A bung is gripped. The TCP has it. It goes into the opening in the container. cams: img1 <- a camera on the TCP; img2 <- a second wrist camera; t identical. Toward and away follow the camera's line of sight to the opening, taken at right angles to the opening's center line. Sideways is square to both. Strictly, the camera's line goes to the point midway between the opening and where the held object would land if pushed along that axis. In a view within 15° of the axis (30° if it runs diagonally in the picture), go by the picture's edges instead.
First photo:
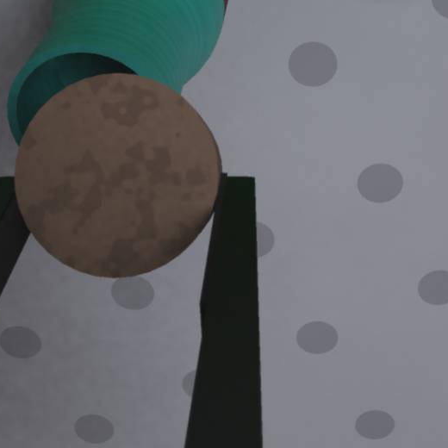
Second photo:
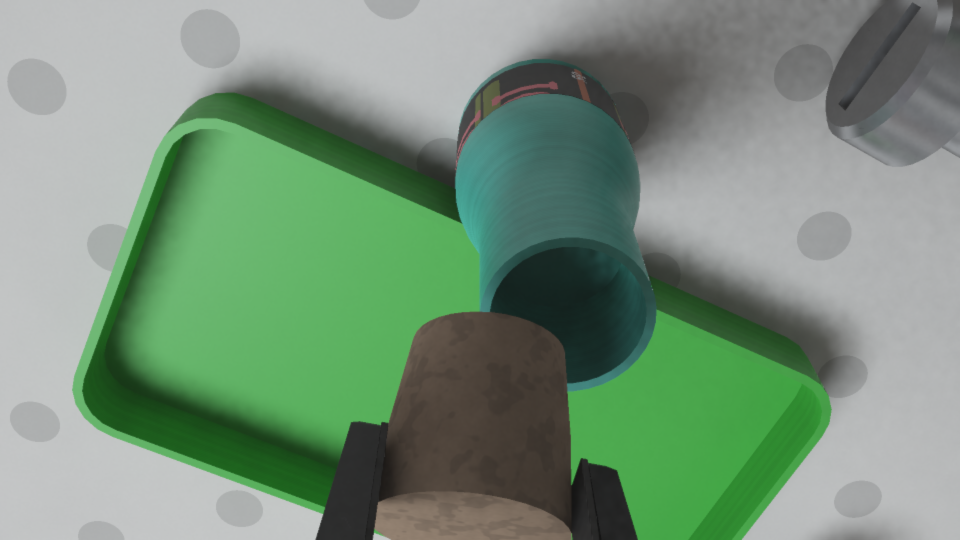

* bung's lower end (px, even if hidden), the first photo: (152, 175)
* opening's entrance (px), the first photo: (89, 118)
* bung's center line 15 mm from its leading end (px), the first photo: (134, 174)
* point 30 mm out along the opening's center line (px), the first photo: (48, 207)
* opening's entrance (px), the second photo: (567, 317)
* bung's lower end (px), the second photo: (488, 350)
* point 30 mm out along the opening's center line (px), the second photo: (584, 421)
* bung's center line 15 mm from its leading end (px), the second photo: (478, 442)
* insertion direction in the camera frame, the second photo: [0.00, -0.45, 0.89]
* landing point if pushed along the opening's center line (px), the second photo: (487, 294)
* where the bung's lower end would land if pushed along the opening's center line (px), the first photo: (166, 125)
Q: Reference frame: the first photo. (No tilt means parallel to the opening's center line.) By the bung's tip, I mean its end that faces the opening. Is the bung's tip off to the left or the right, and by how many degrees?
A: The right, 12.1°
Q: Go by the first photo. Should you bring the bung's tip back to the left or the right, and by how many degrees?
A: The left, 12.1°
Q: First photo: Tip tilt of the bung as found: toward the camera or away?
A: As found, the tip is tilted 28.4° away from the camera.
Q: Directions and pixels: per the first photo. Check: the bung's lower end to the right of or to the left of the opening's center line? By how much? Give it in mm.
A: 13.7 mm right
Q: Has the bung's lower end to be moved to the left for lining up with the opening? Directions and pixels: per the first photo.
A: yes
